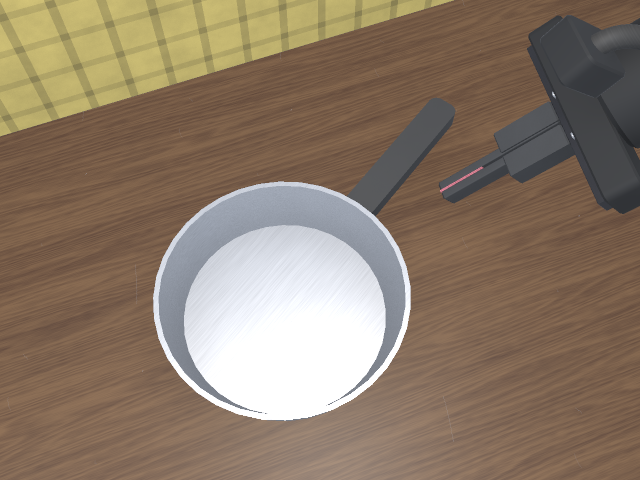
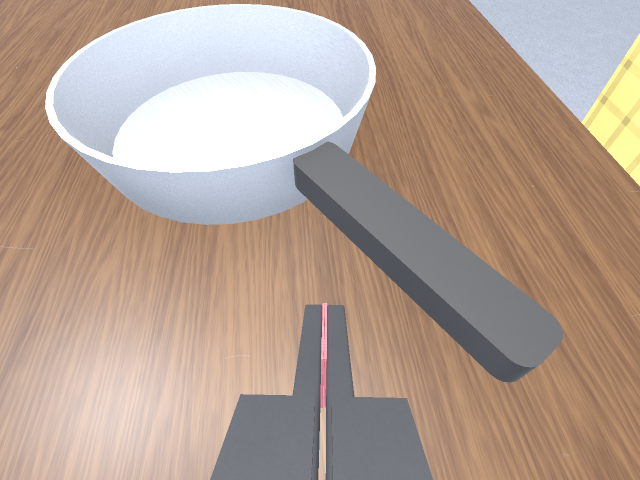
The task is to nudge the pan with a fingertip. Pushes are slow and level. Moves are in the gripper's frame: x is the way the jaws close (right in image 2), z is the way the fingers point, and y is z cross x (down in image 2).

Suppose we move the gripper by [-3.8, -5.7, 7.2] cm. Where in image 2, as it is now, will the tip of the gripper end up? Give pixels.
[254, 157]

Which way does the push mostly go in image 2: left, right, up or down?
up

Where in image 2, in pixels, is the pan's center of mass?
[235, 120]

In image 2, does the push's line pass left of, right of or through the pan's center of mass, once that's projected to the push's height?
Through it

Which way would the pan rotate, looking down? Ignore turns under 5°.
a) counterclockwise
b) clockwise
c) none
c
